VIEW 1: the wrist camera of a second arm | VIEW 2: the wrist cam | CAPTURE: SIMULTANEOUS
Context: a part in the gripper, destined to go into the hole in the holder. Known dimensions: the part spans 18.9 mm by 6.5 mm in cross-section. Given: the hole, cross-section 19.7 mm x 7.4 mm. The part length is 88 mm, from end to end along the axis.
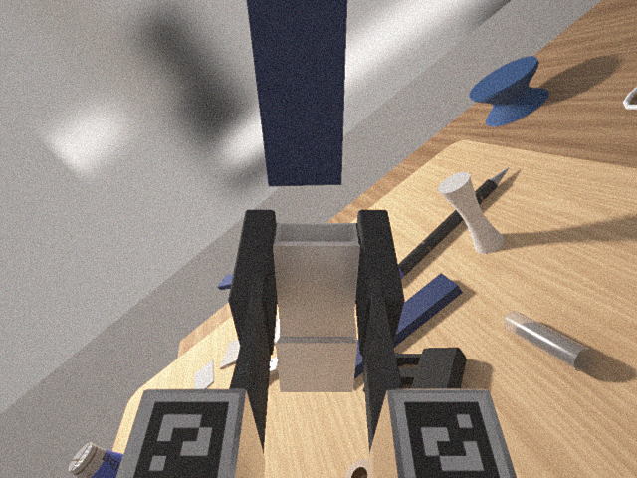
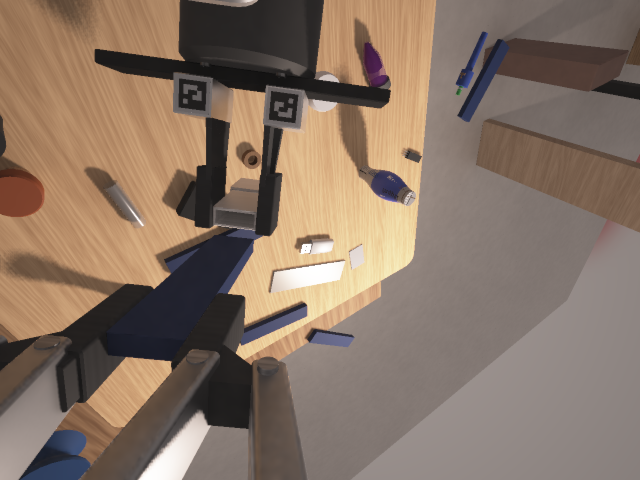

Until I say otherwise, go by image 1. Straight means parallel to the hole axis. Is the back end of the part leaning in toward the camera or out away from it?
toward
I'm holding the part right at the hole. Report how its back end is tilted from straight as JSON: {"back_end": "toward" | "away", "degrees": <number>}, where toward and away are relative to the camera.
{"back_end": "toward", "degrees": 5}
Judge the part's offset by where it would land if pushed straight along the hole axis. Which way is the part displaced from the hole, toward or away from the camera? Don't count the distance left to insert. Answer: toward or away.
away
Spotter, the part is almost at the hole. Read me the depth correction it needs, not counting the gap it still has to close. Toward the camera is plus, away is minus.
+8.3 mm
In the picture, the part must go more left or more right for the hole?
More right
